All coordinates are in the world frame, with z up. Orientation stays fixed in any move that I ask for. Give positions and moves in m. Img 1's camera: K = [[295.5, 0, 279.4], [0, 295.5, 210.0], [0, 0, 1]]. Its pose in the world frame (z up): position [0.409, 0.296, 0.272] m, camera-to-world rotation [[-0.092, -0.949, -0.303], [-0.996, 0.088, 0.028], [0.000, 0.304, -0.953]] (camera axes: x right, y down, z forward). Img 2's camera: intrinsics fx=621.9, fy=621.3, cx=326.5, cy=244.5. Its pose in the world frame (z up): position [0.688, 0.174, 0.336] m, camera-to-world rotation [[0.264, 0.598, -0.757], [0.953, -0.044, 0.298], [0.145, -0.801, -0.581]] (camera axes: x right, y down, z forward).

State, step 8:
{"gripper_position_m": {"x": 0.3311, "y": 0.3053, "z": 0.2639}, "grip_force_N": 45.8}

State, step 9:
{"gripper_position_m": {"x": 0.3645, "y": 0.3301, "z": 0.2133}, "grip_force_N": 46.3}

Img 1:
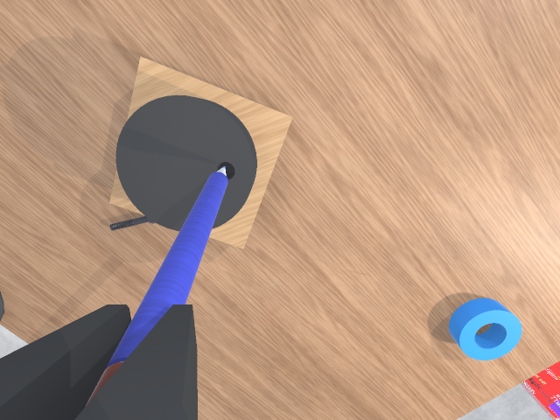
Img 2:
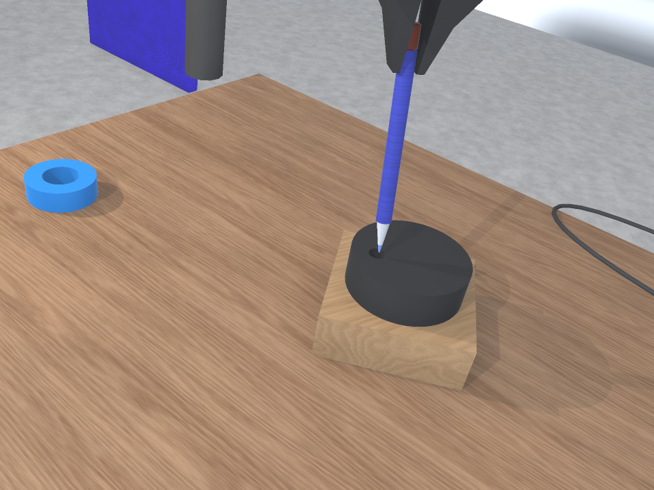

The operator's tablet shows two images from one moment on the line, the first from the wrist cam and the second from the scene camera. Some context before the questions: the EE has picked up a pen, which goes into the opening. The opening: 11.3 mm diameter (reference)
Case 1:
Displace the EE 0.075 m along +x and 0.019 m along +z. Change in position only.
{"x": 0.0750, "y": 0.0000, "z": 0.0190}
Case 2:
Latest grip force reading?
46.3 N
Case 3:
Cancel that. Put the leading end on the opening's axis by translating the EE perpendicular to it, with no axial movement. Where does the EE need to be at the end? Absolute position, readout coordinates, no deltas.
{"x": 0.3615, "y": 0.3303, "z": 0.2133}
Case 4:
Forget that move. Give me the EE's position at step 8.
{"x": 0.3311, "y": 0.3053, "z": 0.2639}
